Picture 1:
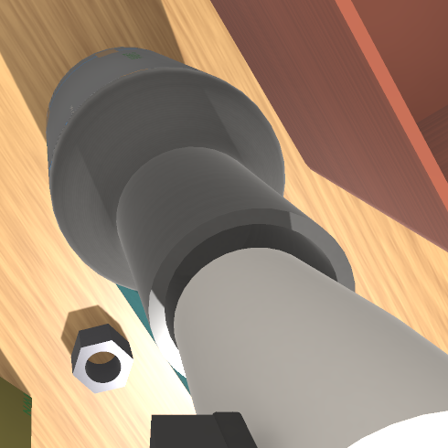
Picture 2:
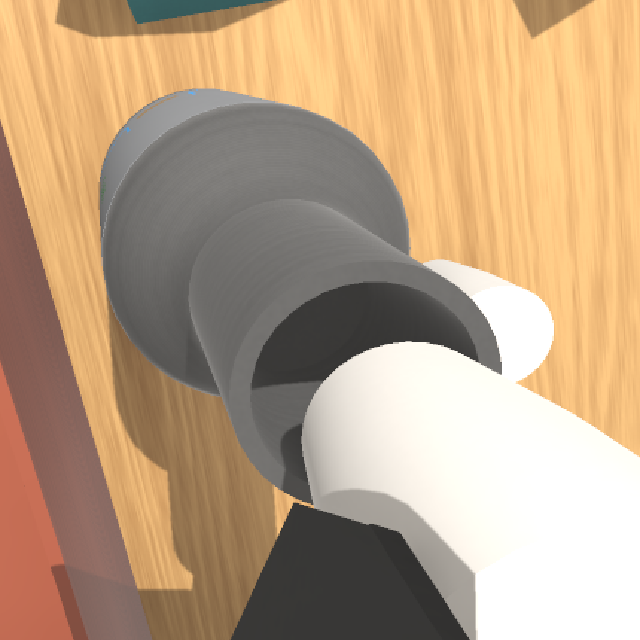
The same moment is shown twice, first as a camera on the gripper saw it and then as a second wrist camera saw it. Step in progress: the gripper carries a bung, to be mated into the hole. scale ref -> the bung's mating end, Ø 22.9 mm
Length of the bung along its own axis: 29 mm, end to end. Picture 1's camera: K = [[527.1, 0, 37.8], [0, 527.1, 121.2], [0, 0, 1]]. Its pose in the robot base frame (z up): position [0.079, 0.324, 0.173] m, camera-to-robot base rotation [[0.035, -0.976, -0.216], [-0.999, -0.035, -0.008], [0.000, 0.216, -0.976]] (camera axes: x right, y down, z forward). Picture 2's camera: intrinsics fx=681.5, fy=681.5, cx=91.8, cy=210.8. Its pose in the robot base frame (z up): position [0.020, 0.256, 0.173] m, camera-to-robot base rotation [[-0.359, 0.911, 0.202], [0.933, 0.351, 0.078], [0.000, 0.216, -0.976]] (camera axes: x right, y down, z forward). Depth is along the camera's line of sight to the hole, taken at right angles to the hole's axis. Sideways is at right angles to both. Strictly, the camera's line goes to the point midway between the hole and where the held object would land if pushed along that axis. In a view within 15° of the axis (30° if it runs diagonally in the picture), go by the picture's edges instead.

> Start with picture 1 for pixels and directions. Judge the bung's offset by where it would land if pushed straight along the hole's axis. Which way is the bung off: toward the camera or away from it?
Toward the camera, 2.4 mm.
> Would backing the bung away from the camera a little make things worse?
No
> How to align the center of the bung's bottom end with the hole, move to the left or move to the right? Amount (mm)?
Right, 1.2 mm
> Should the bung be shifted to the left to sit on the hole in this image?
No
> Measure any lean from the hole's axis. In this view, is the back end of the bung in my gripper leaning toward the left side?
No
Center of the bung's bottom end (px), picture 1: (249, 318)
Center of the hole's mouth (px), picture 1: (251, 305)
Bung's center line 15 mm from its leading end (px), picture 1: (319, 409)
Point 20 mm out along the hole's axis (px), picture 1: (333, 420)
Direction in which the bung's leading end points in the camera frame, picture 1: [-0.05, -0.21, 0.98]
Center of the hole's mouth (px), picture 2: (365, 391)
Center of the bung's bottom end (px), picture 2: (403, 436)
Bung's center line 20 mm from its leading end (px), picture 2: (524, 595)
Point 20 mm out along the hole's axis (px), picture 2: (472, 521)
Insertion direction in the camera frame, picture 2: [0.00, -0.22, 0.98]
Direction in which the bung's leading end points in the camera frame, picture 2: [0.05, -0.20, 0.98]
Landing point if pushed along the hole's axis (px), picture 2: (381, 409)
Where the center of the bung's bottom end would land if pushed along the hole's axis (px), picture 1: (234, 296)
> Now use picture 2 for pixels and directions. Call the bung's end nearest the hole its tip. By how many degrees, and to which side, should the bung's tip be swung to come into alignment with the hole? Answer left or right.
1.6 degrees, left
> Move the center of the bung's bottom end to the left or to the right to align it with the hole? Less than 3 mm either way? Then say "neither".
neither
